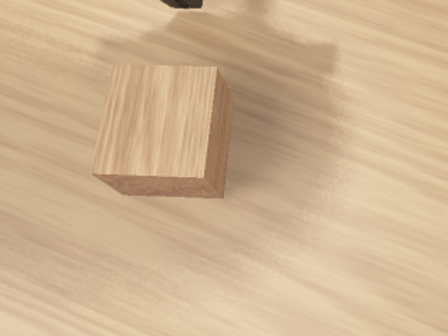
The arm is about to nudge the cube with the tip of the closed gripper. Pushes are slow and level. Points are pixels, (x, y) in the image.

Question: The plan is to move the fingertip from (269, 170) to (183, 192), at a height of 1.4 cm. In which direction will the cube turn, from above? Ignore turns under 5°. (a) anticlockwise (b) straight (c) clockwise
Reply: c
